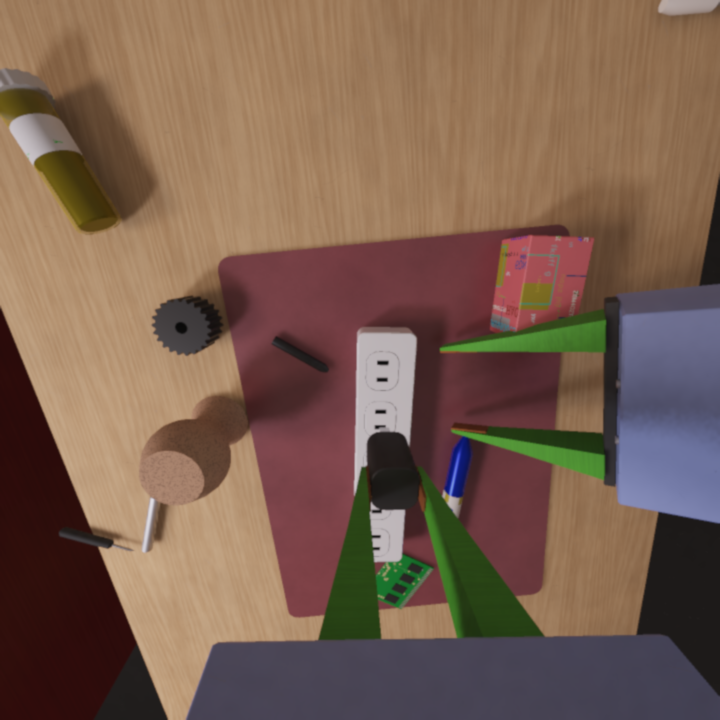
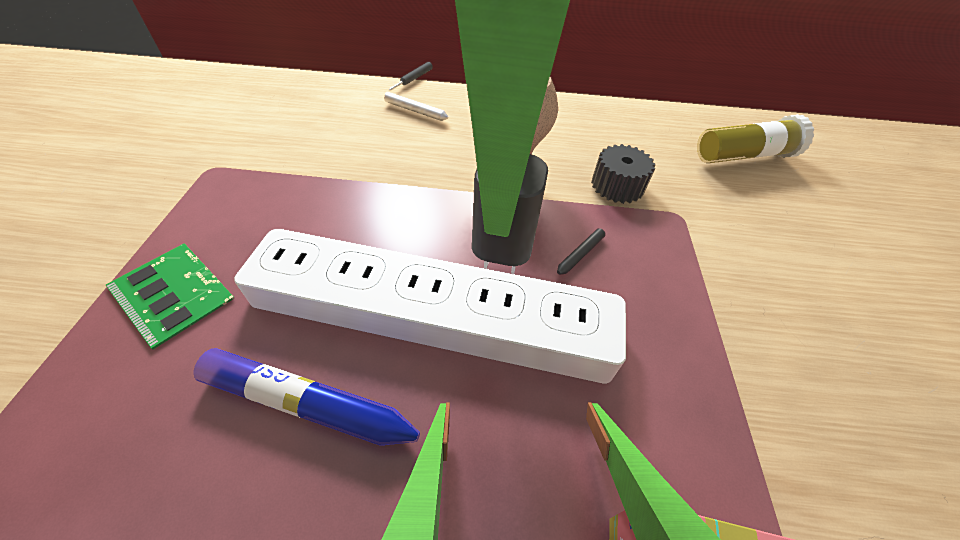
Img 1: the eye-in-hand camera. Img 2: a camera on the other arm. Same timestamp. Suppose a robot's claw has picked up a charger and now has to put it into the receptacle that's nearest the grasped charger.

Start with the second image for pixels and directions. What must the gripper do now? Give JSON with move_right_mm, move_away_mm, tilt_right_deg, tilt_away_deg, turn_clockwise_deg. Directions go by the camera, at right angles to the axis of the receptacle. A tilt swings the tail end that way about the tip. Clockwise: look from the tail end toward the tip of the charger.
{"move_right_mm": 0.0, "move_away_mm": 0.0, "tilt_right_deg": 0, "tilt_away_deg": 0, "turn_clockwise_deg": 0}
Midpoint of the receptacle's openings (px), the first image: (380, 419)
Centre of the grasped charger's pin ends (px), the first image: (383, 436)
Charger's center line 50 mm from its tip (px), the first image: (393, 484)
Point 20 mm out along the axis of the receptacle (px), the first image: (383, 432)
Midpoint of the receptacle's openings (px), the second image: (496, 297)
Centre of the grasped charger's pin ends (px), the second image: (500, 266)
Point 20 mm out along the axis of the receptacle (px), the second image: (499, 273)
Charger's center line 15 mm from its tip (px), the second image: (502, 244)
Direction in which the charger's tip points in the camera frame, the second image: [-0.04, 0.62, 0.78]
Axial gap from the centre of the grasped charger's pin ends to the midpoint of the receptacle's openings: 25.3 mm
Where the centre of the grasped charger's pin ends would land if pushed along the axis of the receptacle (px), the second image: (496, 297)
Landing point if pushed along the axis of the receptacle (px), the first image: (380, 419)
